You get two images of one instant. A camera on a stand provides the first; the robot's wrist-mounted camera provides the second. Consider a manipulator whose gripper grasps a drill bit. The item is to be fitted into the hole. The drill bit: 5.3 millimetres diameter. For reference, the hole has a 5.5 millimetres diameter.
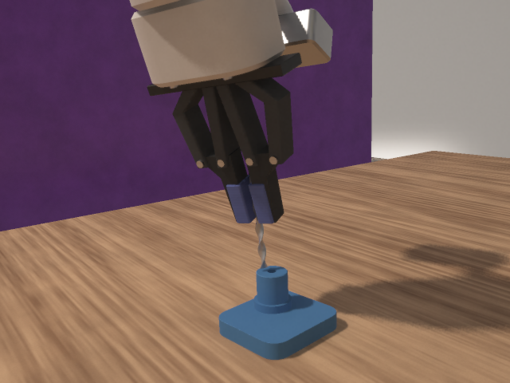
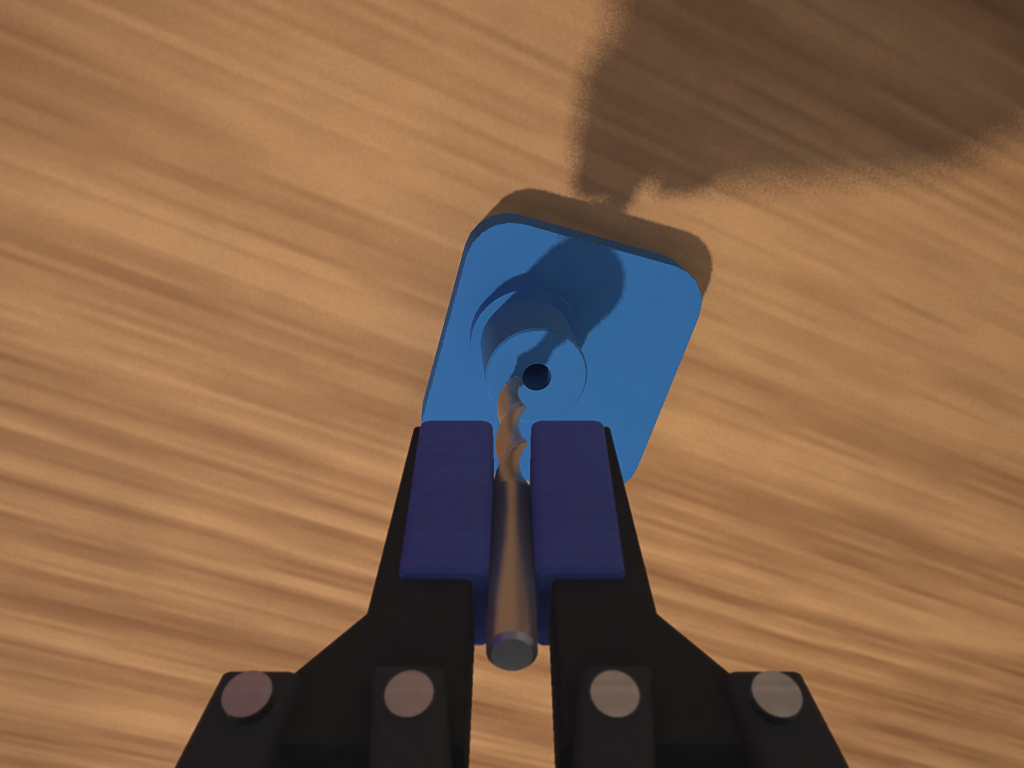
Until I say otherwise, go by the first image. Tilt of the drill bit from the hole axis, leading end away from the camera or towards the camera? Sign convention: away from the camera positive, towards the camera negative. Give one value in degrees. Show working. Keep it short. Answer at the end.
Leading end at (263, 267)
20 mm back along its center line: (260, 235)
If it were straight, that would be at (262, 236)
The difference has a component of 0.6 px away from the camera
At about 0.5 px/mm, that's 0.6 / 0.5 = 1.2 mm
Its back end leans asin(1.2 / 20) = 3° that way, so its leading end points towards the camera
So: -3
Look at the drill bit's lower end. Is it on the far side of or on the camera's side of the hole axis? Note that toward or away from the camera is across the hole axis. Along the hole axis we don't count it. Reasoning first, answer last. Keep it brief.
The first image: leading end at (263, 267), hole at (271, 271)
The second image: leading end at (511, 387), hole at (536, 377)
Let g be the gap along the axis, d the offset away from the first image's camera, and s the offset to the right in the first image
s ≈ -4.7 mm
In the first image it looks 2.3 mm out along the axis: 0.93 g + 0.36 d = 2.3
In the second image it looks 0.5 mm out along the axis: 0.42 g - 0.88 d - 0.21 s = 0.5
Solving: g = 1.9 mm, d = 1.5 mm
So: Far side
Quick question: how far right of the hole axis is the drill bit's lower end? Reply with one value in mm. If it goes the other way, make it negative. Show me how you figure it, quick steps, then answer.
Leading end at (263, 267), hole at (271, 271)
Gap along the axis ≈ 1.9 mm
Pushed straight in, it lands at (264, 270)
Its miss has a component of 7.8 px left
Scale that way ≈ 1.65 px/mm
Offset = 7.8 / 1.65 = 4.7 mm
So: -4.7
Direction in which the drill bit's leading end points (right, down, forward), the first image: [0.11, 0.98, 0.16]
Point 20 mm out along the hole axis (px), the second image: (552, 426)
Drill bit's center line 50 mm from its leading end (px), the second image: (511, 553)
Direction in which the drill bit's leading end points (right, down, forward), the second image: [0.00, -0.40, 0.92]
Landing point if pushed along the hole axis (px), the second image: (511, 383)
